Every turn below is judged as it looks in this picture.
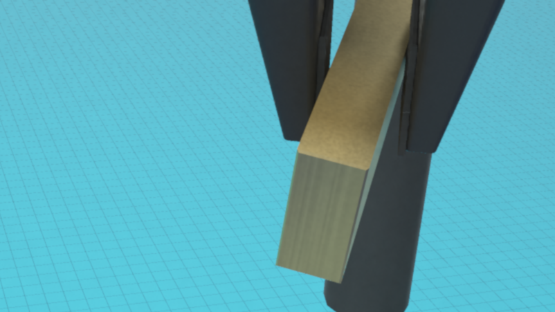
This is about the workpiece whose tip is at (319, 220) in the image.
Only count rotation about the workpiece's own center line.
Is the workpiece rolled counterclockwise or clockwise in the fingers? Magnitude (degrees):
Clockwise, 7°
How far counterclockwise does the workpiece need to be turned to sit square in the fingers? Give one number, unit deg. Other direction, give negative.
+7
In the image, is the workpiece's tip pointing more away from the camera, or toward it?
Toward
